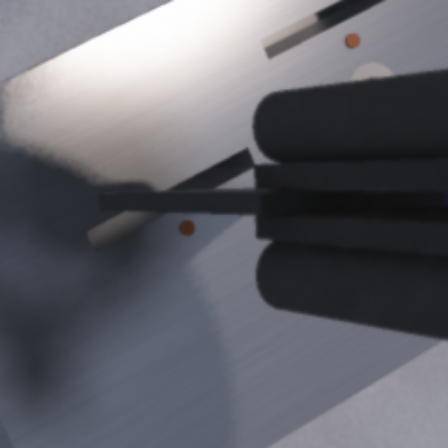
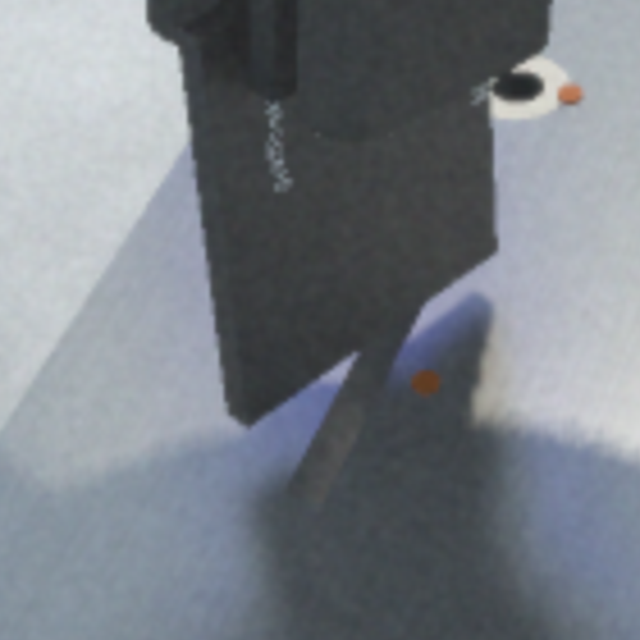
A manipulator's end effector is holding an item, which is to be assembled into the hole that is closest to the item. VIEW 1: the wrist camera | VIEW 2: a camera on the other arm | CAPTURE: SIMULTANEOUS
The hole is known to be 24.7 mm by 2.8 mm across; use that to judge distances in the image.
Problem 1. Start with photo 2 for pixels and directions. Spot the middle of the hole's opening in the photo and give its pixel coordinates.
(369, 371)

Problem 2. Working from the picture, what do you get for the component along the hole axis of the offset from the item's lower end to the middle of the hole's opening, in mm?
3.5

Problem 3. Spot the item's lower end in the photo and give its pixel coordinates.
(366, 333)

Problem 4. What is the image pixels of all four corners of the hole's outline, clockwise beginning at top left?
(412, 251), (448, 258), (321, 503), (282, 494)

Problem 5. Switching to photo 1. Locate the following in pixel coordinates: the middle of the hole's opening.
(173, 198)

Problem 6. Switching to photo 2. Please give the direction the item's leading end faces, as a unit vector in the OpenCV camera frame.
[0.12, 0.80, 0.59]

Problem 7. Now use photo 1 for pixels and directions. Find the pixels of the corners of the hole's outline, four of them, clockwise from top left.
(86, 231), (247, 146), (256, 166), (95, 252)

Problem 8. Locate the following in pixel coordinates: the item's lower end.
(188, 198)

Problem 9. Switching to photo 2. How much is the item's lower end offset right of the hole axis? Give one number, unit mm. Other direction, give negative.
0.1

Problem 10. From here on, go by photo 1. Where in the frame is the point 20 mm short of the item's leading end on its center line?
(291, 198)

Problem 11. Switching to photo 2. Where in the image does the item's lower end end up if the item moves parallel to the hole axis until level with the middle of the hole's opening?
(370, 369)

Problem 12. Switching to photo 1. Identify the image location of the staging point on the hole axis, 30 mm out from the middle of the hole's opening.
(323, 203)

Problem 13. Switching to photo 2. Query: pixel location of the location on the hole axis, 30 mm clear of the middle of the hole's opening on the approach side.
(329, 32)

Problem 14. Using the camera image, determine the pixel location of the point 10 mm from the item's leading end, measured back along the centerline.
(356, 221)

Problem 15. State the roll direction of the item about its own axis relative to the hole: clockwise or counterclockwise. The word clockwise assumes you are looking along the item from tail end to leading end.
clockwise

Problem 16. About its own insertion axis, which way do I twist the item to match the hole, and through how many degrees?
Counterclockwise, through 24 degrees.

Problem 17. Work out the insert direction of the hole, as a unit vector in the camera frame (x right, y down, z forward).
[0.14, 0.77, 0.62]

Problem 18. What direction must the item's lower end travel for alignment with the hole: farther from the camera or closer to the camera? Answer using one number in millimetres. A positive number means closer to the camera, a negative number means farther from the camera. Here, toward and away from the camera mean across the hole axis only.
0.2

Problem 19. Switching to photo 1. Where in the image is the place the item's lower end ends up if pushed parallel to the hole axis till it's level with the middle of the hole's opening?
(174, 197)

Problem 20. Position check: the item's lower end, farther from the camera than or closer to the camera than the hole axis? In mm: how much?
0.2 mm farther

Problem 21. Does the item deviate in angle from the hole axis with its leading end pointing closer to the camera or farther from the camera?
closer
